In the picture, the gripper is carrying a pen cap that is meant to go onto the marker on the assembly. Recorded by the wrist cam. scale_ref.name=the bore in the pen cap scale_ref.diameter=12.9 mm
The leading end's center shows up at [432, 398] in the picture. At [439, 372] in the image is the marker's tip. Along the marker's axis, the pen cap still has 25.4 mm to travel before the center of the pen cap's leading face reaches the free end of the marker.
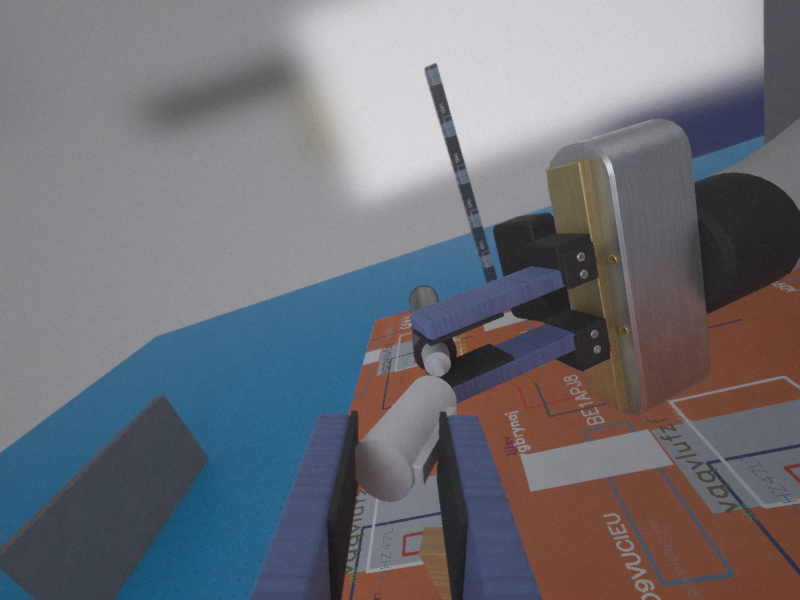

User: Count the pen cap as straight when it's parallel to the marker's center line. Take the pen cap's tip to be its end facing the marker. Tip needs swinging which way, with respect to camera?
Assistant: Toward the camera.
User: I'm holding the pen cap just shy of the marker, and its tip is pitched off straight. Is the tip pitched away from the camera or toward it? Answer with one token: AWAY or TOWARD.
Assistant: AWAY
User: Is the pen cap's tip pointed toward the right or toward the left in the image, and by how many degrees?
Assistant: Toward the right, 22°
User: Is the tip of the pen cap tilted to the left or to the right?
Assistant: The tip is tilted to the right.
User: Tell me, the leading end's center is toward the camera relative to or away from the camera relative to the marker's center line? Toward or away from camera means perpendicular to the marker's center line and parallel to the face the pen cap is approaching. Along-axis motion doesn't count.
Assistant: toward
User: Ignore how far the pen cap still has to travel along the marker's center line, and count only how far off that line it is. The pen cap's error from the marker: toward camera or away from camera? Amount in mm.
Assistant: Toward camera, 3.6 mm.
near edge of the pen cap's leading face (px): [429, 375]
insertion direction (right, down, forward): [0.00, -0.26, 0.96]
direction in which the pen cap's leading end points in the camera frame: [0.40, -0.21, 0.89]
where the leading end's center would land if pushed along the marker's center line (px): [427, 366]
